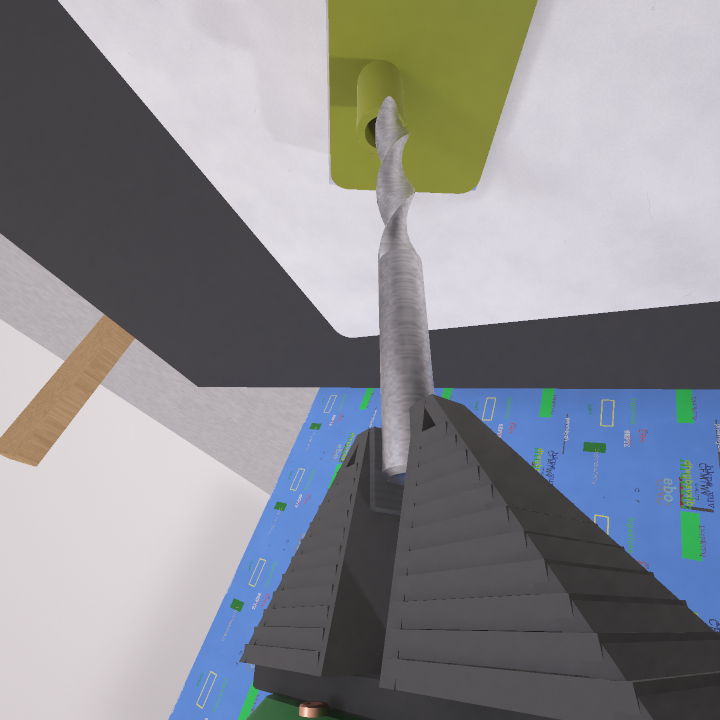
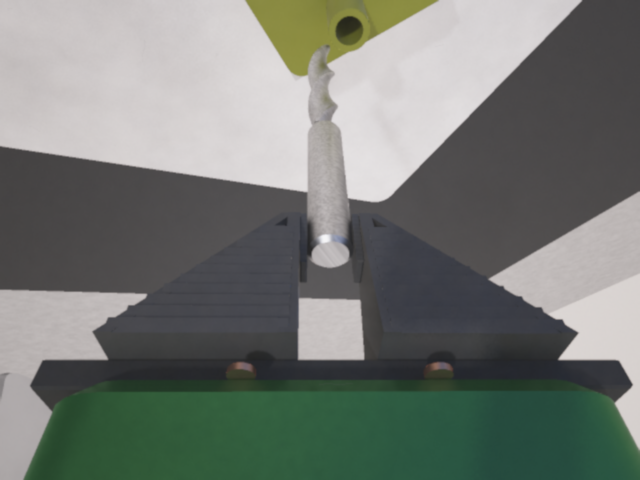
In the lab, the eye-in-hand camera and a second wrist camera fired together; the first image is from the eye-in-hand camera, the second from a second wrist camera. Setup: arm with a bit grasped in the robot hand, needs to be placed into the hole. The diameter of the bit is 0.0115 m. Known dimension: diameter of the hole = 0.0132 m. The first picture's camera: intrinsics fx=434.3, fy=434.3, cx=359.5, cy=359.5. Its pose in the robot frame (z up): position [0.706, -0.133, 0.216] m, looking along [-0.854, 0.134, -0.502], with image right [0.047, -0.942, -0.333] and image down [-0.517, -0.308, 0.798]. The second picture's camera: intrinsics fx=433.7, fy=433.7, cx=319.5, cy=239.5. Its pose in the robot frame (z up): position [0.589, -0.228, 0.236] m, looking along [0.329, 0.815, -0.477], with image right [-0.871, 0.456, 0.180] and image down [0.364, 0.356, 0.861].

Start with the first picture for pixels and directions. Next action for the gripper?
Shift the bit 3.7 mm left and 14.5 mm away from the camera. Then slide it straight in.
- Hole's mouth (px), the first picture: (381, 132)
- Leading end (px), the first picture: (390, 112)
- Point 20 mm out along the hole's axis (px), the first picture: (382, 164)
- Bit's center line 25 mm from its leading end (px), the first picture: (393, 157)
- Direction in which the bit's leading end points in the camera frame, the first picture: [0.00, -0.85, 0.52]
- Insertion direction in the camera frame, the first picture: [0.00, -0.85, 0.52]
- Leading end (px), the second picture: (320, 54)
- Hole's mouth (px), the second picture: (349, 31)
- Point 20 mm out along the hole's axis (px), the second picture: (352, 47)
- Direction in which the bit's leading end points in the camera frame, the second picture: [-0.02, -0.70, 0.72]
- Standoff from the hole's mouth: 12.5 mm
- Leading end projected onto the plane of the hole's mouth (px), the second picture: (319, 44)
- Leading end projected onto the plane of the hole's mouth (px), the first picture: (389, 93)
